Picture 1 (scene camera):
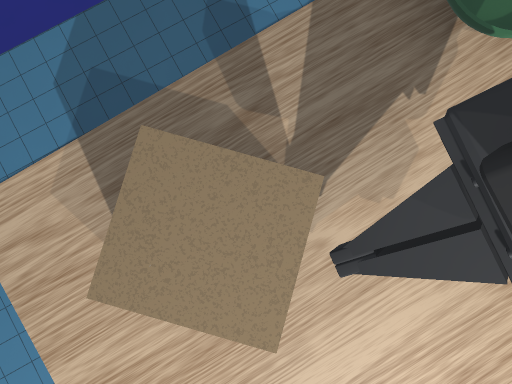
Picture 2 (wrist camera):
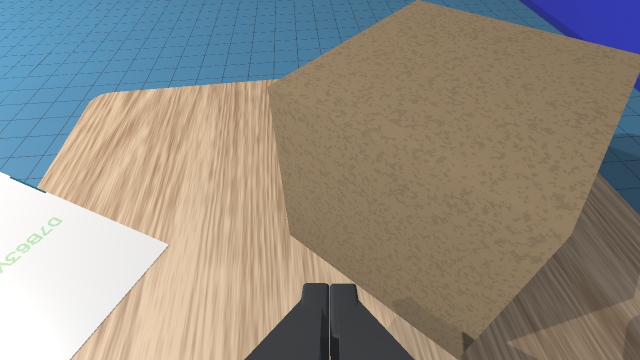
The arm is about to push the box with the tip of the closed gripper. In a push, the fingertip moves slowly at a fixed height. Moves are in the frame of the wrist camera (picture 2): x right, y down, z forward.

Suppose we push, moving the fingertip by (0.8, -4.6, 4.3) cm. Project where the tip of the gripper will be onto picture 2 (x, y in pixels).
(346, 162)

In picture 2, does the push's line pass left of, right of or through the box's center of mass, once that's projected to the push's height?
Left of it

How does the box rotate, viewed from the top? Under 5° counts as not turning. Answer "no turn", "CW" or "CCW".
CW

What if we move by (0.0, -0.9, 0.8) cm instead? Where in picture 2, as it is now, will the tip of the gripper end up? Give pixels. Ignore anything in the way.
(328, 273)

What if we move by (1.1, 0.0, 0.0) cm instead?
(367, 309)

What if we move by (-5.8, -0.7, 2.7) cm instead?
(173, 264)
